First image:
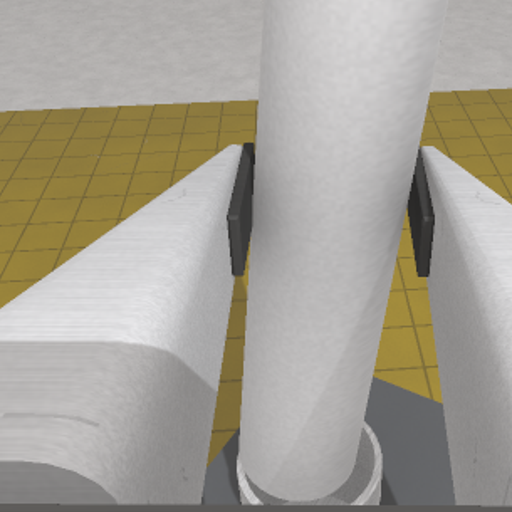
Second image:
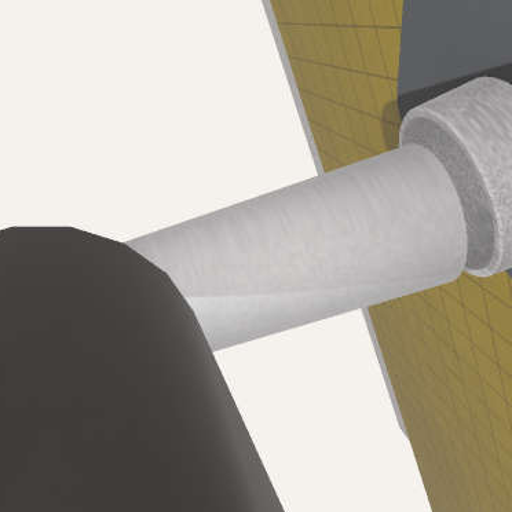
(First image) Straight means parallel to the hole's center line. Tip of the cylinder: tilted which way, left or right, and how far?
7° to the left

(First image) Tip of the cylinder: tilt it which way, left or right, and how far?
7° to the right

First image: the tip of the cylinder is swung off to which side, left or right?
left

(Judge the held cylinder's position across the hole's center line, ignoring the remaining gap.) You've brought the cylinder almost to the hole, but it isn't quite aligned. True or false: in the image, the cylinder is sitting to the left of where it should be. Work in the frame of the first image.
True
